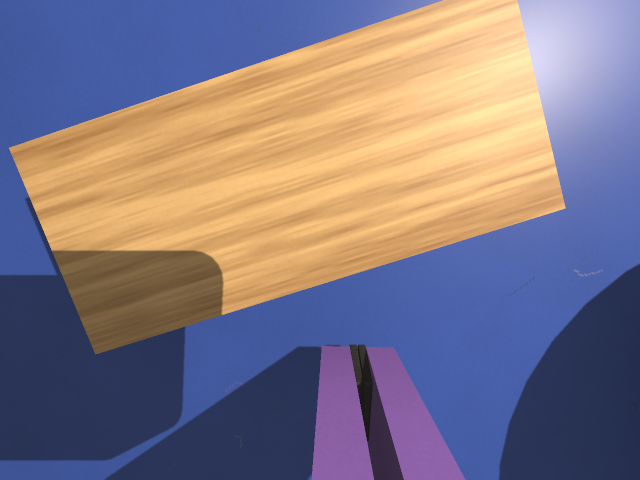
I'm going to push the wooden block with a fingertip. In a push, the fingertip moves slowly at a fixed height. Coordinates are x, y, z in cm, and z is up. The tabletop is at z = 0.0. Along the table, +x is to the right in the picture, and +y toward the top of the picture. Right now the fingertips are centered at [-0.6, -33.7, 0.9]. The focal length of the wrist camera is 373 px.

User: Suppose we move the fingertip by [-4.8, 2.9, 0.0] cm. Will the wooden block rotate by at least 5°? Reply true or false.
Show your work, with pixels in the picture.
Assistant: The push goes from [355, 370] to [167, 262].
In the picture, it goes mostly left.
The center of mass is at [294, 180].
The push's line passes below the center of mass.
Pushing left, below the center of mass, turns it clockwise.
Answer: true

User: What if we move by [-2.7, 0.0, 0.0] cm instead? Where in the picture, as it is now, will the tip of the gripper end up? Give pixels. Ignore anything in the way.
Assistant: [251, 370]
